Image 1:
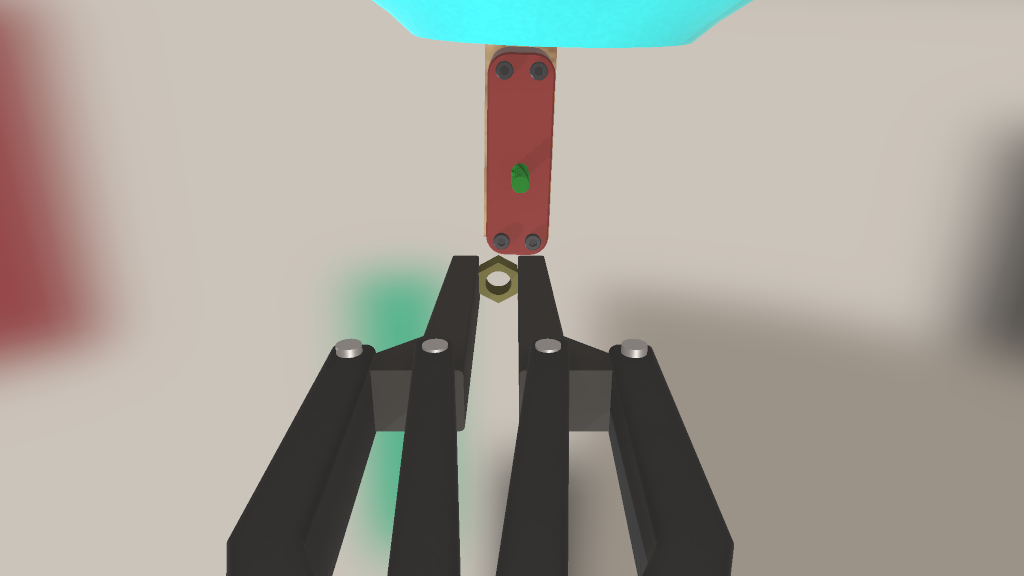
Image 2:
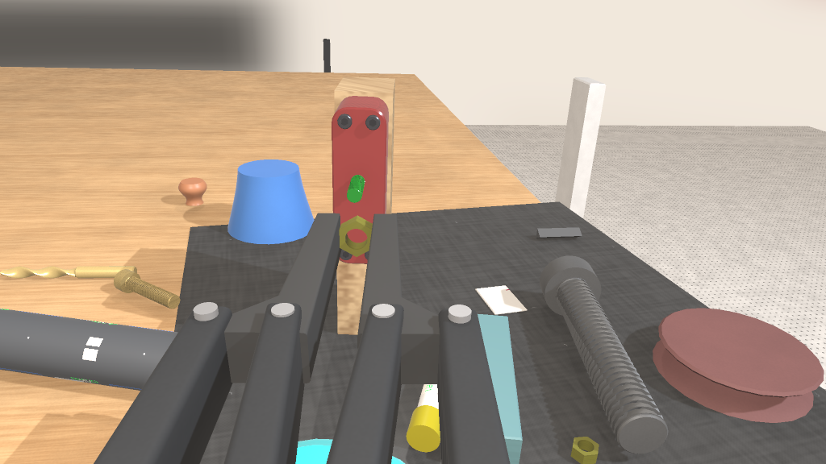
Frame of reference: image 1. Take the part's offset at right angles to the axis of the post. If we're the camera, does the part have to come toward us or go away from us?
toward us
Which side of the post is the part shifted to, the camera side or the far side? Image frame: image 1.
The far side, 9 mm.
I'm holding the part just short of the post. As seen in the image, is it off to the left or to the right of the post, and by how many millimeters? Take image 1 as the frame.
To the left, 6 mm
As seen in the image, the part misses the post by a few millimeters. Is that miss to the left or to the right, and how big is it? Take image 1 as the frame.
To the left, 6 mm
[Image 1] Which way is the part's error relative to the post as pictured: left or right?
Left
